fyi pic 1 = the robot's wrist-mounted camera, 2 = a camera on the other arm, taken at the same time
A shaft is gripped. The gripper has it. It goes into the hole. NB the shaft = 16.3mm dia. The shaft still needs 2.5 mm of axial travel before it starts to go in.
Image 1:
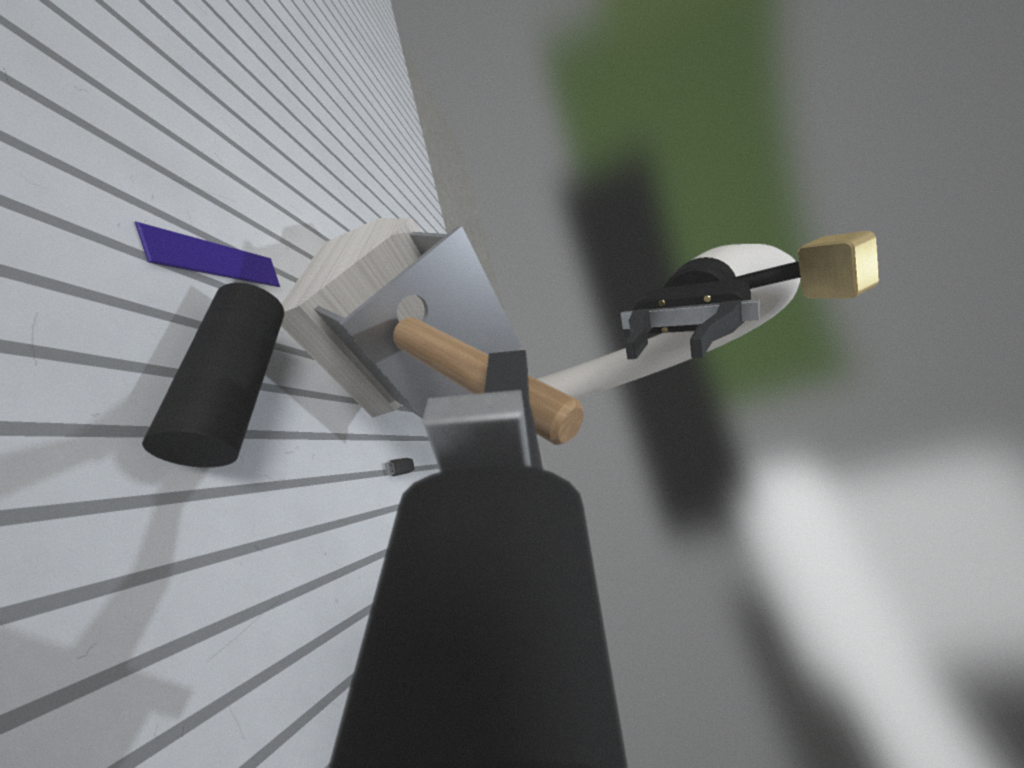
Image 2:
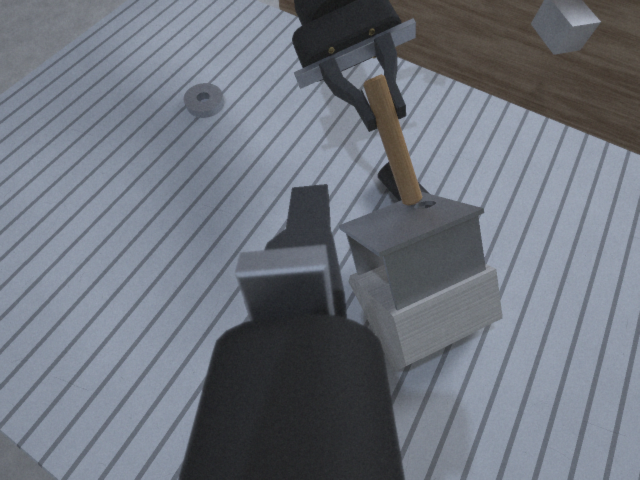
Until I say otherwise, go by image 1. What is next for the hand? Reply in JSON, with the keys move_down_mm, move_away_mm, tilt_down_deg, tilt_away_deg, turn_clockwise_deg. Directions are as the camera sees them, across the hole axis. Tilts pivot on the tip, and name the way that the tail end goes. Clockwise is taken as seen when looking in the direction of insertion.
{"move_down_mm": -10.2, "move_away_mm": 0.8, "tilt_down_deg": -4, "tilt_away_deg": -4, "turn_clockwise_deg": 0}
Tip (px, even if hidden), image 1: [406, 333]
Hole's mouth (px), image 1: [413, 312]
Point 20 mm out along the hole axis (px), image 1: [435, 320]
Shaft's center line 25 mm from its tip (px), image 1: [437, 349]
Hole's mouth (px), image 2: [424, 204]
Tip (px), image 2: [413, 201]
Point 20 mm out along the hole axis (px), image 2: [420, 180]
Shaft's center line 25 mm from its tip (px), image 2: [403, 173]
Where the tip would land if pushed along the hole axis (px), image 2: [413, 204]
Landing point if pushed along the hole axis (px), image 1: [404, 331]
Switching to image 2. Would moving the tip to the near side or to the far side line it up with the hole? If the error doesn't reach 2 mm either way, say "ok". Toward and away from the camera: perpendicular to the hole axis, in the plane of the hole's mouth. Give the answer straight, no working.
Near side
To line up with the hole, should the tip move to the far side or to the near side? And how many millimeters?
5.8 mm to the near side
